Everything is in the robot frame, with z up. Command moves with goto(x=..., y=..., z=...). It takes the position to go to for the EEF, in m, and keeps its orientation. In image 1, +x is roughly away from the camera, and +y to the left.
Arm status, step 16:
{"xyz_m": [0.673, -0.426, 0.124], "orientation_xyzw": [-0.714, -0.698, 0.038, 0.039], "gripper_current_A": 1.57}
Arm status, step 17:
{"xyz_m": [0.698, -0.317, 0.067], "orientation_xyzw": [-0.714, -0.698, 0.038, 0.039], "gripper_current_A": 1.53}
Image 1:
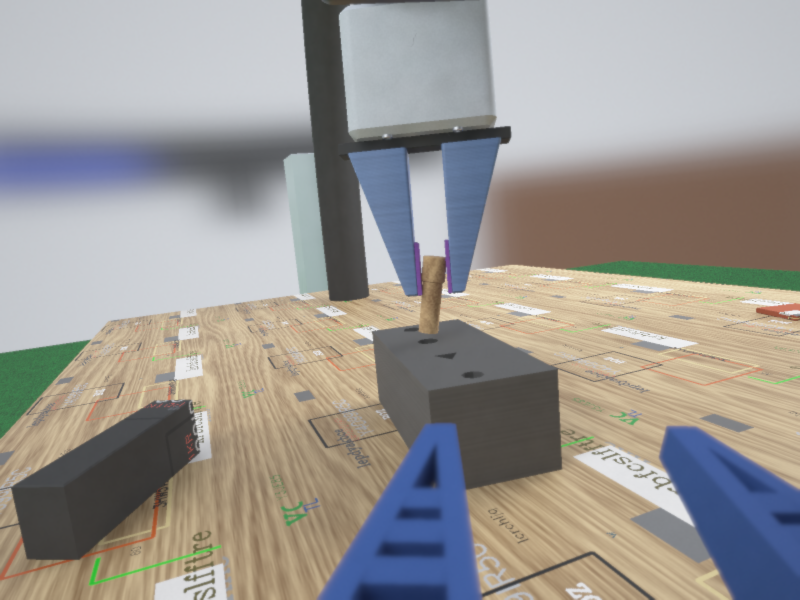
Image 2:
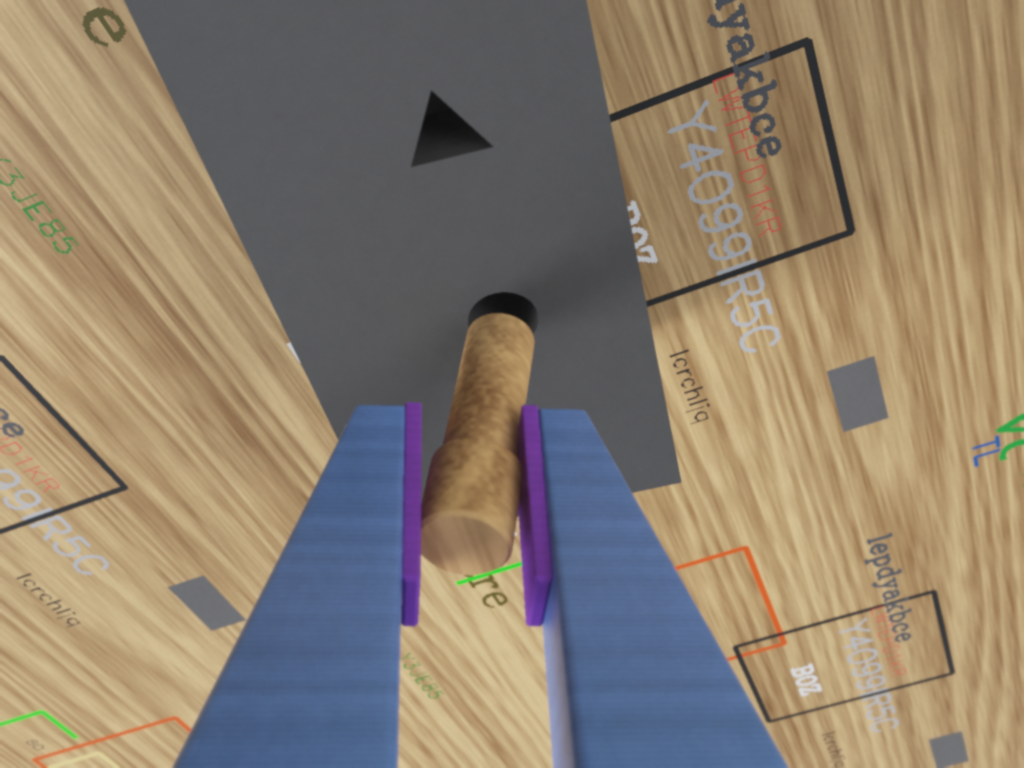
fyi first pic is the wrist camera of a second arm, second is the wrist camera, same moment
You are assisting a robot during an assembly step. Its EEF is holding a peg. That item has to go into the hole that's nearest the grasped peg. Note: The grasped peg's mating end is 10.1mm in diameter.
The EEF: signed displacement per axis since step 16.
[0.025, 0.109, -0.057]
